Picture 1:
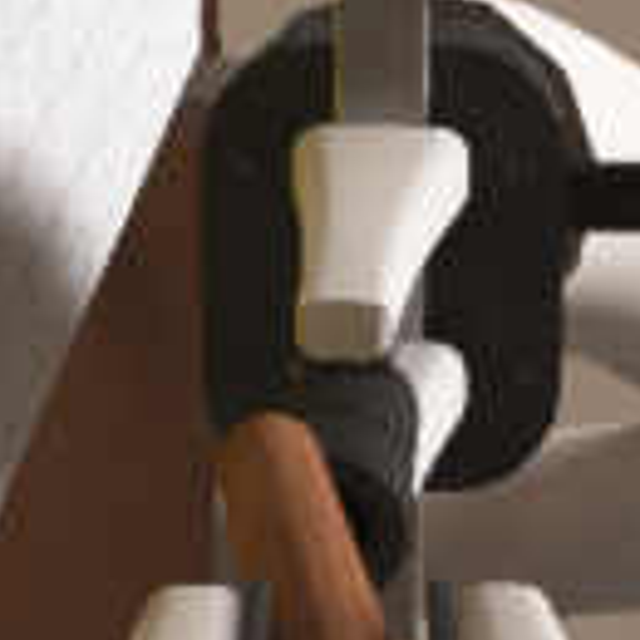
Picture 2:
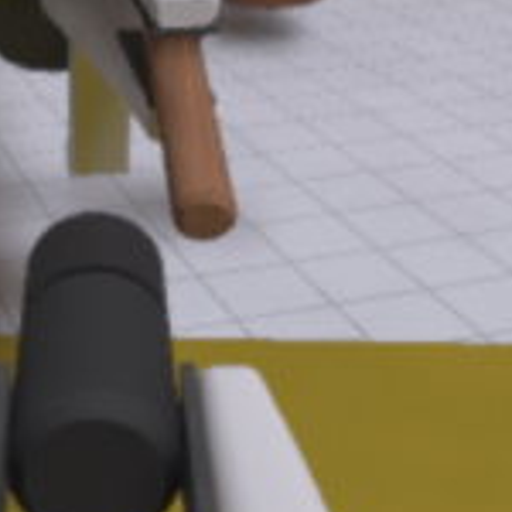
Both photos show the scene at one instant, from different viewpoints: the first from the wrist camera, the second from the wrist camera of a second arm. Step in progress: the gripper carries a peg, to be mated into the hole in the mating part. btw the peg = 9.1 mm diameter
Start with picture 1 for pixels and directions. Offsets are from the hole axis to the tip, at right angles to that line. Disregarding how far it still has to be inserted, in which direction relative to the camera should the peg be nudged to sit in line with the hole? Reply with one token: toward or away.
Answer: away
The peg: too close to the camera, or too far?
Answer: Too close
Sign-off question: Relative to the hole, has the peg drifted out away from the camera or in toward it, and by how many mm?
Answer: In toward the camera, 13.8 mm
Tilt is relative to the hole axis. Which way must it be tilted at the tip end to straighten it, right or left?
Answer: right
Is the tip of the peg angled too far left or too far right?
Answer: Too far left
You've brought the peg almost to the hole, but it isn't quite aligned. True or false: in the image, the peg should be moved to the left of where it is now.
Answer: False
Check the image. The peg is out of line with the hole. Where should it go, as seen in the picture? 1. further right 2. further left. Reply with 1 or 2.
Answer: 1
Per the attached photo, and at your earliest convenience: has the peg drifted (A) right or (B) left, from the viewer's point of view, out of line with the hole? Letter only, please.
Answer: B
